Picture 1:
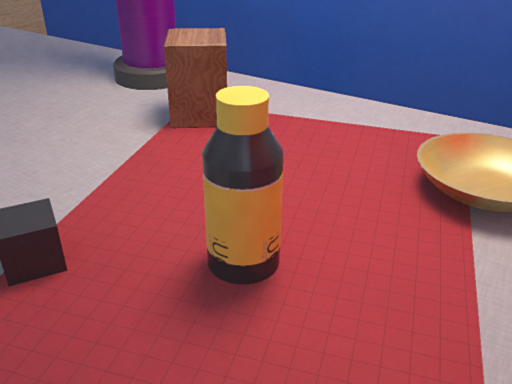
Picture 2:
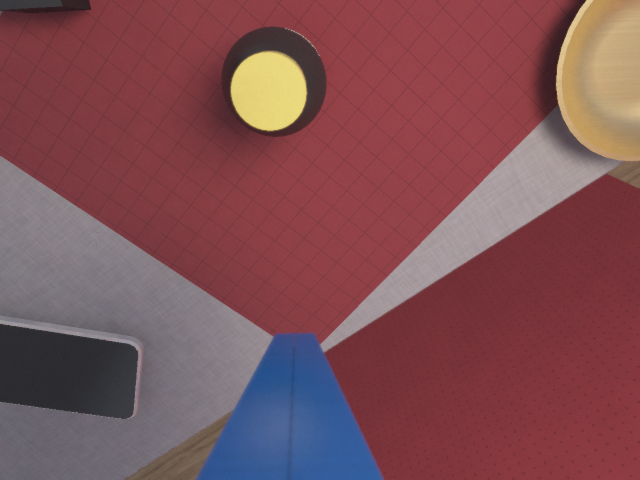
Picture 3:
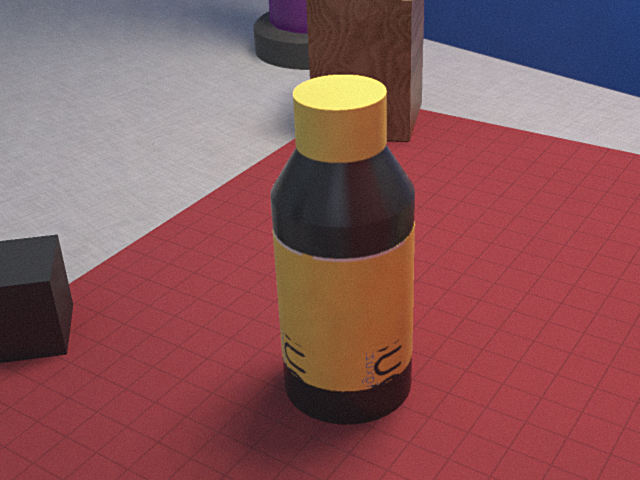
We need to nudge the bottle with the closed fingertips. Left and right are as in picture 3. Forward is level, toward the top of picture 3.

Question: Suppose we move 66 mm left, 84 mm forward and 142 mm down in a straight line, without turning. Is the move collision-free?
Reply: Yes.
